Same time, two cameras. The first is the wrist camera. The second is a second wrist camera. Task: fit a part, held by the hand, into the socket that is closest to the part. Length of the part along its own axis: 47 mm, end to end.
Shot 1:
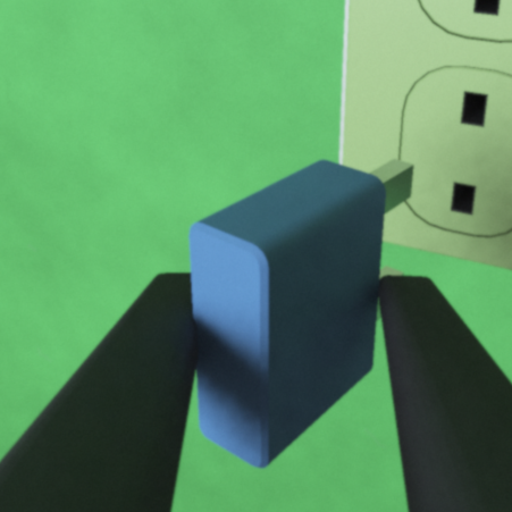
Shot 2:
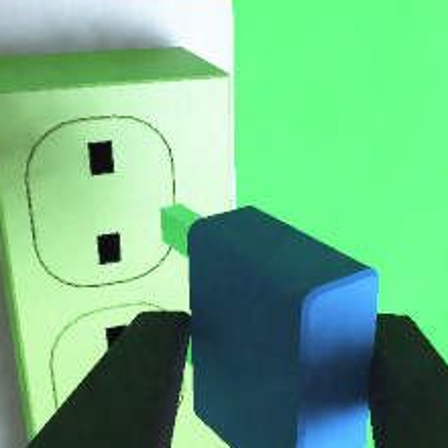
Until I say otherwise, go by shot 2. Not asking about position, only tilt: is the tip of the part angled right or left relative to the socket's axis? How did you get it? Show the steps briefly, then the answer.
Tip at (172, 276)
30 mm back along its center line: (269, 347)
If it were straight, that would be at (228, 358)
The difference has a component of 44.1 px right
At about 6.21 px/mm, that's 44.1 / 6.21 = 7.1 mm
Its rear end leans asin(7.1 / 30) = 14° that way, so its tip points left
=> Left
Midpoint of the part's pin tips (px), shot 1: (399, 231)
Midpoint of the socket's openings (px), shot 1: (468, 155)
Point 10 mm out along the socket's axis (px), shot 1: (458, 171)
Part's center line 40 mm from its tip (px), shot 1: (257, 332)
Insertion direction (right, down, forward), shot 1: [0.38, -0.41, 0.83]
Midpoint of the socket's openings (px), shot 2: (105, 204)
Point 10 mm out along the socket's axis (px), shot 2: (115, 220)
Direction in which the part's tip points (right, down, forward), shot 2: [-0.63, -0.34, 0.70]
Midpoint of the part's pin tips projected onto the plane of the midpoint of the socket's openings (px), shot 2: (120, 201)
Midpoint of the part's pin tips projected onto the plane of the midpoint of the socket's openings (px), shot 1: (453, 153)

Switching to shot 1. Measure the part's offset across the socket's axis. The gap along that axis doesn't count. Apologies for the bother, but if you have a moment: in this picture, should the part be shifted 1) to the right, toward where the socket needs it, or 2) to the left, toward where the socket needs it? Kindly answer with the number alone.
1

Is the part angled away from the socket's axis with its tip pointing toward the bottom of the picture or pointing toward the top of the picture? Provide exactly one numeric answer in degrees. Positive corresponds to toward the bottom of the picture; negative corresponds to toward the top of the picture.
1
